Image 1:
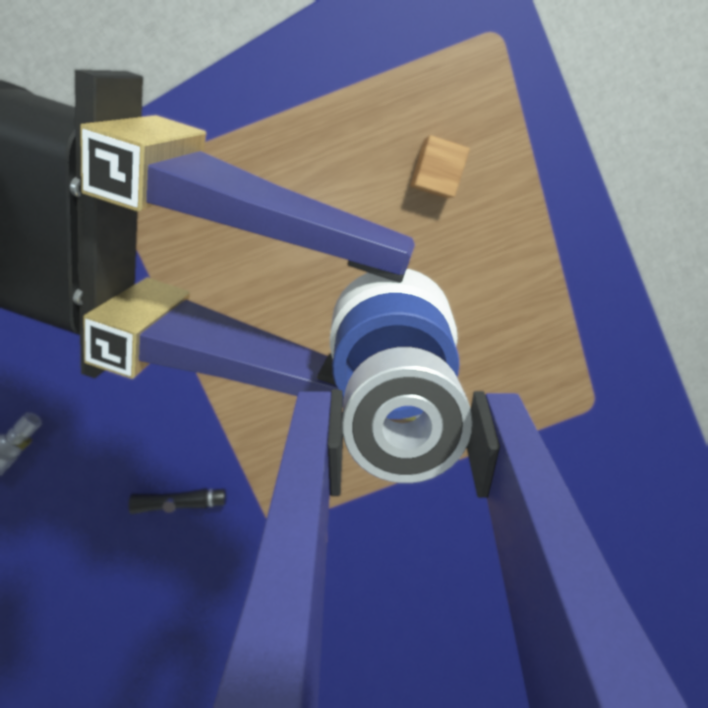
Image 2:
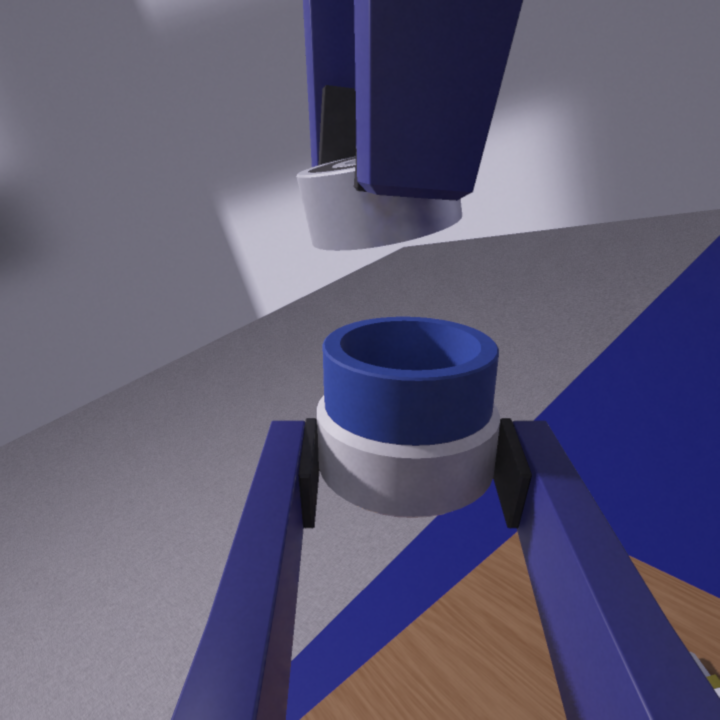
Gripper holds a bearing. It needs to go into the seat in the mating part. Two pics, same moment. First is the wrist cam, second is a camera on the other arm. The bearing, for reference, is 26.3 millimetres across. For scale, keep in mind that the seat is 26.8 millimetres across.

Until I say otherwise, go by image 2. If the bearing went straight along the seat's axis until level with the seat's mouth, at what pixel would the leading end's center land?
(383, 344)
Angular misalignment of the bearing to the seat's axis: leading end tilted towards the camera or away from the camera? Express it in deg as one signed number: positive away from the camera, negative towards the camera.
+3
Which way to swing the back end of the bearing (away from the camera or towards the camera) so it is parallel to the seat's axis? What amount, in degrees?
3° away
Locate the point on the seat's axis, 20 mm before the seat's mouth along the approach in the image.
(413, 236)
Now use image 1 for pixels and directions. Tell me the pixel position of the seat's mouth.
(395, 369)
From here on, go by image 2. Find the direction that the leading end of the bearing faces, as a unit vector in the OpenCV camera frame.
[0.19, 0.89, 0.42]
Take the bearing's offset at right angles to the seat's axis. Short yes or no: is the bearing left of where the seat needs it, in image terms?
Yes
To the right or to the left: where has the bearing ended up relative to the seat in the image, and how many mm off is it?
To the left, 4.9 mm
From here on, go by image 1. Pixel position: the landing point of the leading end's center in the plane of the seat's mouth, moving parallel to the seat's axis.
(397, 353)
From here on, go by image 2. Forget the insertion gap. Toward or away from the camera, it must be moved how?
Away from the camera
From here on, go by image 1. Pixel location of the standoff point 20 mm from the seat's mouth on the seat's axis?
(400, 417)
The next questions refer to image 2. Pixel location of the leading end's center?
(386, 228)
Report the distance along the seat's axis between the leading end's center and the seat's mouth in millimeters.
21.6 mm
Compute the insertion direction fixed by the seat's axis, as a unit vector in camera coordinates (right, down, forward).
[0.00, 0.92, 0.38]
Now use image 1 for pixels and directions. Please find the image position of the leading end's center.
(402, 403)
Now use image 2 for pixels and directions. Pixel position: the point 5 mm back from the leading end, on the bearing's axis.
(381, 198)
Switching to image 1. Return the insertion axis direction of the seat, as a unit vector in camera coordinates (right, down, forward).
[0.01, -0.51, 0.86]
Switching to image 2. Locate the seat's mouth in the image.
(409, 342)
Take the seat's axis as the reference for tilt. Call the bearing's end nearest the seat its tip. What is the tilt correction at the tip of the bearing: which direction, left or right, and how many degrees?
Left, 11°
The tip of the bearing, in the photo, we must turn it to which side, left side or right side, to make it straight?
left
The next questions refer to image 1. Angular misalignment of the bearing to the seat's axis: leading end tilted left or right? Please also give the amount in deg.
2° left
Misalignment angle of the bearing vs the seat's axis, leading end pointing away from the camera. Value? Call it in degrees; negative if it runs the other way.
+11
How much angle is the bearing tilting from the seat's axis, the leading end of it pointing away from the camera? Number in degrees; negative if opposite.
+11
